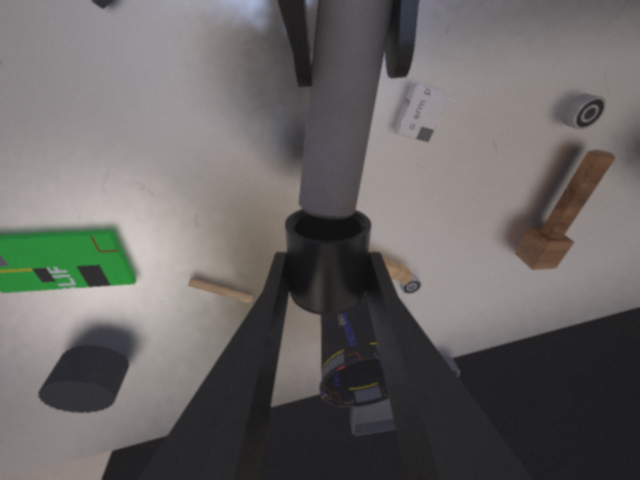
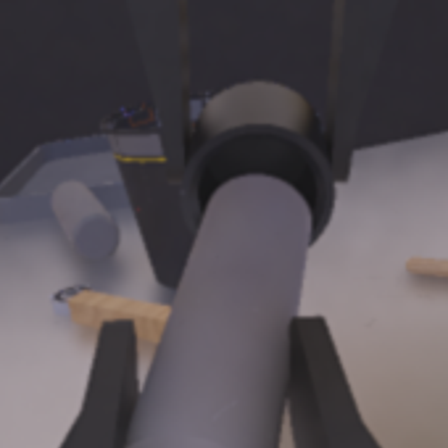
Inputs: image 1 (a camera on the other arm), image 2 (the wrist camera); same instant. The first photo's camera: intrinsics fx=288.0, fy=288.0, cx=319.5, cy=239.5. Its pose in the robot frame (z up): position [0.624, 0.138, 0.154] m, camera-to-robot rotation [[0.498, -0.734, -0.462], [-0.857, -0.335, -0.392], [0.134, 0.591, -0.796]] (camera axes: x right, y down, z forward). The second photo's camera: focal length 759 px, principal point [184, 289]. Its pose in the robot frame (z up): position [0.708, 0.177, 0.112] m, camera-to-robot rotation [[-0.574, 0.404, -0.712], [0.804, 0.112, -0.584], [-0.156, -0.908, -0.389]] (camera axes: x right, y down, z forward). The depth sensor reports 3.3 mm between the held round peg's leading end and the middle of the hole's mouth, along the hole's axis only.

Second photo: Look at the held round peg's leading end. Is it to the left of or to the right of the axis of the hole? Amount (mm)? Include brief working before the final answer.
Tip at [259, 217], hole at [257, 198]
Gap along the axis ≈ 3.3 mm
Pushed straight in, it lands at [259, 210]
Its miss has a component of 2.2 px to the right
Scale that way ≈ 4.87 px/mm
Offset = 2.2 / 4.87 = 0.5 mm
Answer: 0.5 mm right
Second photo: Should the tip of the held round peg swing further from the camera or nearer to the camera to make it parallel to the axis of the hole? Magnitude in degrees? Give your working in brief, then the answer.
Tip at [259, 217]
50 mm back along its center line: [216, 387]
If it were straight, that would be at [259, 362]
The difference has a component of 28.0 px further from the camera
At about 5.39 px/mm, that's 28.0 / 5.39 = 5.2 mm
Its back end leans asin(5.2 / 50) = 6° that way, so its tip points nearer to the camera
Answer: 6 degrees further
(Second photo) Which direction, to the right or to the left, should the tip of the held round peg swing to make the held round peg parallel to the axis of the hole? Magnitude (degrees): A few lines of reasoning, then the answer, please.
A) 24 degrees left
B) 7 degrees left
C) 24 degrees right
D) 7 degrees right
Tip at [259, 217]
50 mm back along its center line: [216, 387]
If it were straight, that would be at [259, 362]
The difference has a component of 43.6 px to the left
At about 6.71 px/mm, that's 43.6 / 6.71 = 6.5 mm
Its back end leans asin(6.5 / 50) = 7° that way, so its tip points to the right
Answer: B
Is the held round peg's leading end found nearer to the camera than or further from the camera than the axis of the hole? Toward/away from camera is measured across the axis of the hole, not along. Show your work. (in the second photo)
The second photo: tip at [259, 217], hole at [257, 198]
The first photo: tip at [326, 210], hole at [327, 221]
Let g be the gap along the axis, d the offset away from the second photo's camera, and s the offset to the right in the second photo
s ≈ 0.5 mm
In the second photo it looks 3.8 mm out along the axis: 0.4 g + 0.92 d = 3.8
In the first photo it looks 4.2 mm out along the axis: 0.89 g + 0.45 d - 0.02 s = 4.2
Solving: g = 3.4 mm, d = 2.7 mm
Answer: Further
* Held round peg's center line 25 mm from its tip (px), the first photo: [336, 140]
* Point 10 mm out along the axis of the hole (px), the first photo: [328, 196]
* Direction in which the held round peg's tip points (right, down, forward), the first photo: [-0.12, 0.91, 0.40]
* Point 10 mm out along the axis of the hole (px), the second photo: [256, 219]
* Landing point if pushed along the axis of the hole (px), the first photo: [326, 218]
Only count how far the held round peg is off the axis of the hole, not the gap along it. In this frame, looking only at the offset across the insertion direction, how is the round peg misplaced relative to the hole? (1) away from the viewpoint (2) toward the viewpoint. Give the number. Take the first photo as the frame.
1
